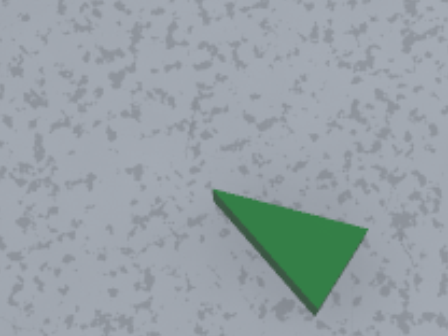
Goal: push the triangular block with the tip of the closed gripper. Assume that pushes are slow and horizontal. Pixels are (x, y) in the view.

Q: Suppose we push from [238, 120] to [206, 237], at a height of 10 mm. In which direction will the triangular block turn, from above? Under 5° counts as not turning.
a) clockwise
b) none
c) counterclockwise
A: c
